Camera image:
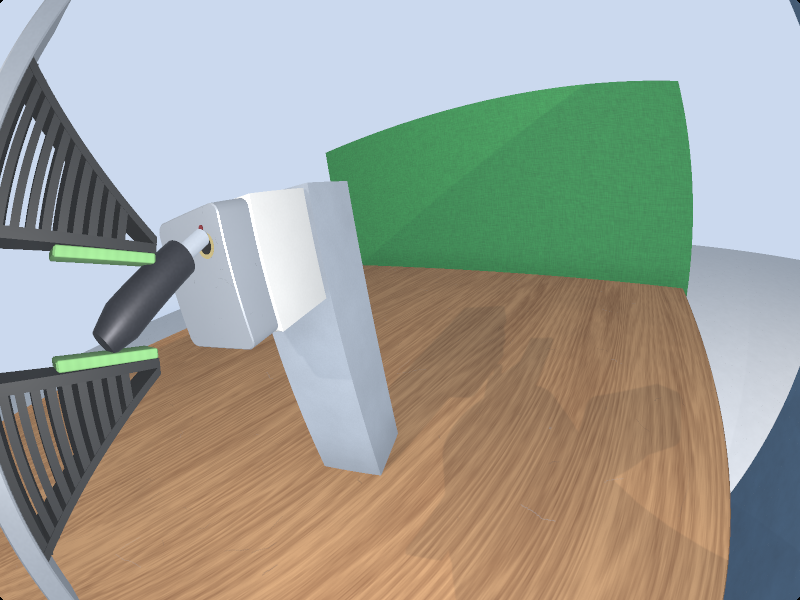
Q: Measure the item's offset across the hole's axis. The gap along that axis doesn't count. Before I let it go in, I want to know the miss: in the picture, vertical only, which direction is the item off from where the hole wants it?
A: Up
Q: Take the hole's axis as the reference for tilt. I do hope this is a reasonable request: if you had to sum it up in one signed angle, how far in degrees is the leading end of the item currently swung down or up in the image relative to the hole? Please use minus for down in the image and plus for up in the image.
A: +20°
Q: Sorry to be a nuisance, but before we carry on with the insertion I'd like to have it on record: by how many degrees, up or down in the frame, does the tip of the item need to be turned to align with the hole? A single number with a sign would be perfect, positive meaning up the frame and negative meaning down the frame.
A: -20°
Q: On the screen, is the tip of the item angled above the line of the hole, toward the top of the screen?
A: Yes
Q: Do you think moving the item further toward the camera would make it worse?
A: Yes
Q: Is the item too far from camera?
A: No
